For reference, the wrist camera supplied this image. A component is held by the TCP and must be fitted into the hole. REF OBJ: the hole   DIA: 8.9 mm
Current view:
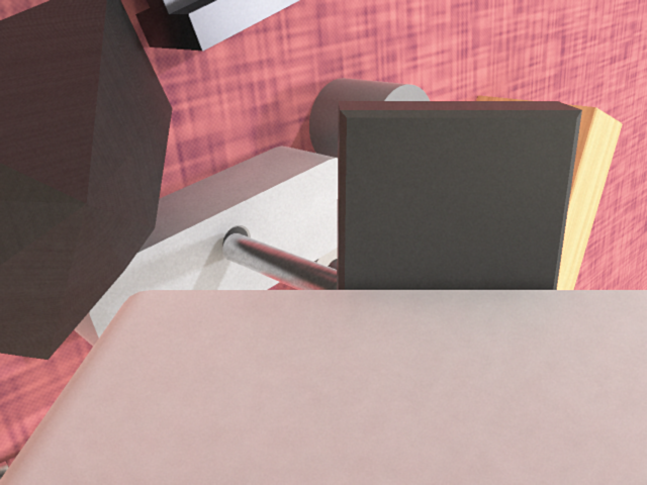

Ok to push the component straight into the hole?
Not yet. Shift the component 1.7 mm up in the image and 2.8 mm away from the camera. Then push it straight in.
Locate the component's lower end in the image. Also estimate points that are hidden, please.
[232, 246]
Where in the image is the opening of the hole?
[236, 241]
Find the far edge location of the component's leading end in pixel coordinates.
[240, 249]
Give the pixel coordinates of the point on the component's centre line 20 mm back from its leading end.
[279, 265]
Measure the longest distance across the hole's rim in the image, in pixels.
31 px
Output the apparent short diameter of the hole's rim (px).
24 px
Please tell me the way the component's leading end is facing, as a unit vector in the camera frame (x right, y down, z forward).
[-0.71, -0.24, 0.66]
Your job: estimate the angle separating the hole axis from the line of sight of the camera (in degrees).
39°
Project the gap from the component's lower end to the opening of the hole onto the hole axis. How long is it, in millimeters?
2.5 mm
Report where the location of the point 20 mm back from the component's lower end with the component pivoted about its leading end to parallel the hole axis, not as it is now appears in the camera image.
[277, 265]
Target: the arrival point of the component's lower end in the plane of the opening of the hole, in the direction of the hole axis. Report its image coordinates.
[227, 244]
